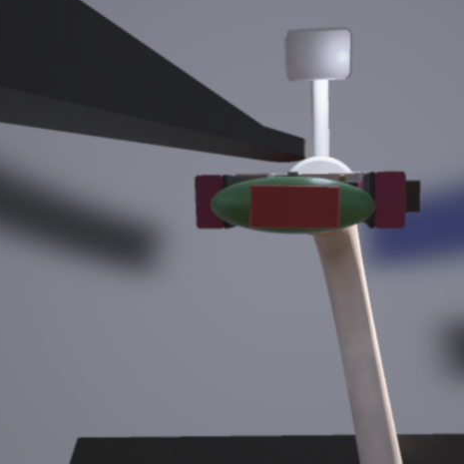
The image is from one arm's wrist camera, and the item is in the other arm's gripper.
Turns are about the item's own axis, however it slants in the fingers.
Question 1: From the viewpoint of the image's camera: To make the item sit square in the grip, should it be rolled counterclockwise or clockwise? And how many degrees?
Counterclockwise, 1°
